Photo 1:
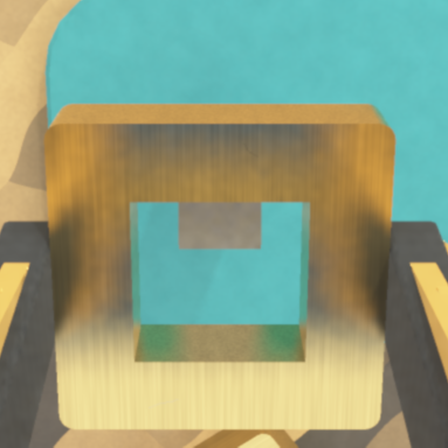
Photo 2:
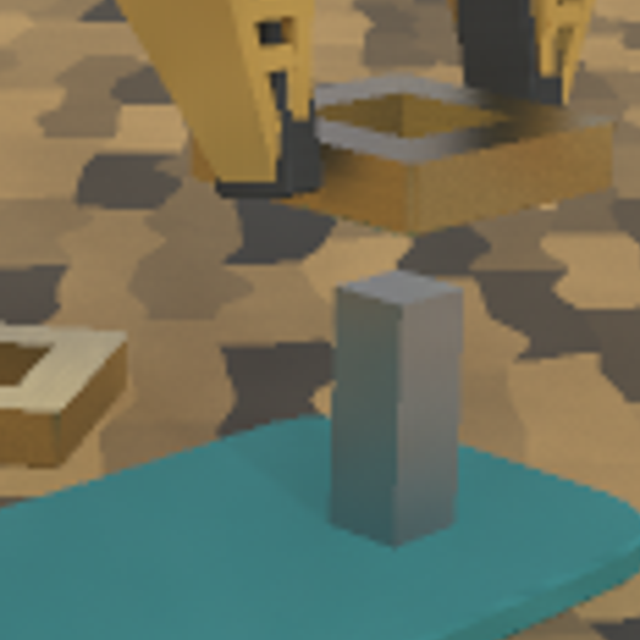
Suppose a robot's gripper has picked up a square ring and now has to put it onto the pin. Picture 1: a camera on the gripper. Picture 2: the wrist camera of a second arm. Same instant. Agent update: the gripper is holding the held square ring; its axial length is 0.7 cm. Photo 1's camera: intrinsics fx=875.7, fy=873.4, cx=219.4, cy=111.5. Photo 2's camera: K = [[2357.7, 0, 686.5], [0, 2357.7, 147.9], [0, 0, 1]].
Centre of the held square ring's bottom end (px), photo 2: [403, 182]
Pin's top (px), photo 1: [219, 210]
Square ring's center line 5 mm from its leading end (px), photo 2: [405, 135]
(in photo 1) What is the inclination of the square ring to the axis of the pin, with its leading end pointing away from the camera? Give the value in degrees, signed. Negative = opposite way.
0.0
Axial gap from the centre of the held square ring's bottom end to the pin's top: 11 mm
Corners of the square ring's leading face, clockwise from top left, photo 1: [57, 102], [382, 102], [367, 387], [72, 387]
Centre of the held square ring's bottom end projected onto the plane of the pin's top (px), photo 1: [219, 210]
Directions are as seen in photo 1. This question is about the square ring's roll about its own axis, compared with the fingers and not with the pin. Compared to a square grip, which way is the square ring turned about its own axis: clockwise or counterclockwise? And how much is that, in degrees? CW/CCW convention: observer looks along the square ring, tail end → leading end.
0.0°
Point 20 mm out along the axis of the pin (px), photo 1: [219, 293]
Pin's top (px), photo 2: [400, 287]
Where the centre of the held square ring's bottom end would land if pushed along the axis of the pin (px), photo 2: [400, 287]
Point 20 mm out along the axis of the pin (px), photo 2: [406, 97]
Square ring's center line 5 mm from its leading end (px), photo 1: [219, 274]
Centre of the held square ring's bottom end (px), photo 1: [219, 252]
